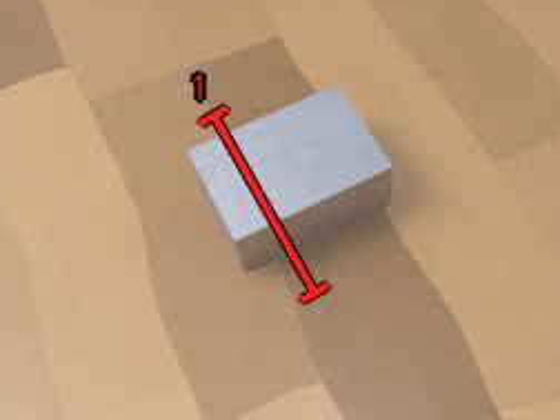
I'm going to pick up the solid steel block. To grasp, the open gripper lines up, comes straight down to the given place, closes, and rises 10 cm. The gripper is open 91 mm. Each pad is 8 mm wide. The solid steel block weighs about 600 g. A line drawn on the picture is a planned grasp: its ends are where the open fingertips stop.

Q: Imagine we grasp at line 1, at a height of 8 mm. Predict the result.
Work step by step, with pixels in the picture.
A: Open fingertips: (213, 115) and (314, 292)
Way in: clear.
The fingers overlap it by 20 mm from their tips.
Width at the pads: 43 mm
Once gripped, the pads press on it head-on.
Weight: about 600 g
Center of mass: (292, 178), 13 mm horizontally from the middle of where it's gripped
The pads can hold that.
Answer: It's held firmly, and lifts cleanly.
